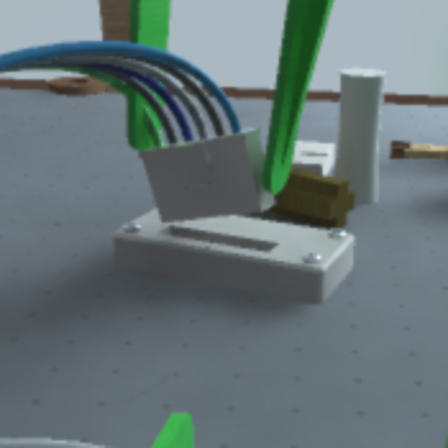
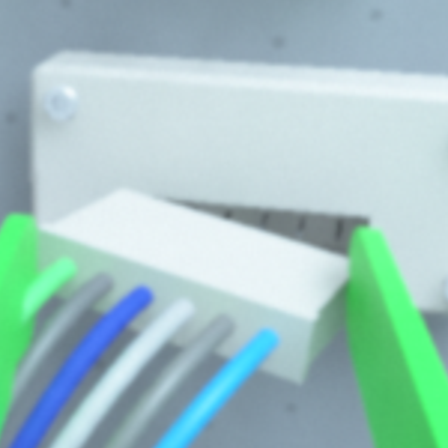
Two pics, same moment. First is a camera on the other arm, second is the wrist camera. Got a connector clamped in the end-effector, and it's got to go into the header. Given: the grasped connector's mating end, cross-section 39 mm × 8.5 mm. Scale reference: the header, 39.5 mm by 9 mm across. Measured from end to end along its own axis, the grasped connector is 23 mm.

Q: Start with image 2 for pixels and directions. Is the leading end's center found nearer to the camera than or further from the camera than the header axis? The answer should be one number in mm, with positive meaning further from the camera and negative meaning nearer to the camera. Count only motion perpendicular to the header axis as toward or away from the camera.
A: 0.0
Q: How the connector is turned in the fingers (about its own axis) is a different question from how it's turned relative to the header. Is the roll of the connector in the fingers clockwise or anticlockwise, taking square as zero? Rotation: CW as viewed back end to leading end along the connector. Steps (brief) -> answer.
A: Across its leading end, its midline runs from [120, 213] to [357, 290]
Square in the fingers, that would run from [119, 228] to [359, 274]
So it's rolled about 7° clockwise
So: Clockwise
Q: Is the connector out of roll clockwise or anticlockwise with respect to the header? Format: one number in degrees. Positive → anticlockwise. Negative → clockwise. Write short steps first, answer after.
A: Across its leading end, its midline runs from [120, 213] to [357, 290]
Matched to the header, that would run from [119, 227] to [359, 275]
So it's rolled about 7° clockwise
So: -7
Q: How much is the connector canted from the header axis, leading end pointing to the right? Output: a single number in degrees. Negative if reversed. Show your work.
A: Leading end at [233, 250]
20 mm back along its center line: [174, 294]
If it were straight, that would be at [213, 303]
The difference has a component of 39.6 px to the left
At about 7.52 px/mm, that's 39.6 / 7.52 = 5.3 mm
Its back end leans asin(5.3 / 20) = 15° that way, so its leading end points to the right
So: +15
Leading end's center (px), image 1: [217, 214]
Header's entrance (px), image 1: [217, 238]
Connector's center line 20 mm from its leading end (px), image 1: [199, 149]
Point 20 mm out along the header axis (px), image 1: [216, 176]
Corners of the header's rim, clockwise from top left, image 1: [156, 233], [170, 225], [279, 243], [268, 252]
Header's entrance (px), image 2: [240, 232]
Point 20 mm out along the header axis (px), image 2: [222, 280]
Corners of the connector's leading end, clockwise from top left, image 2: [123, 188], [363, 263], [351, 316], [116, 238]
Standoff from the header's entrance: 8.0 mm
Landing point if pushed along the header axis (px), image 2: [240, 232]
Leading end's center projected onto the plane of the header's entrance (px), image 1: [217, 238]
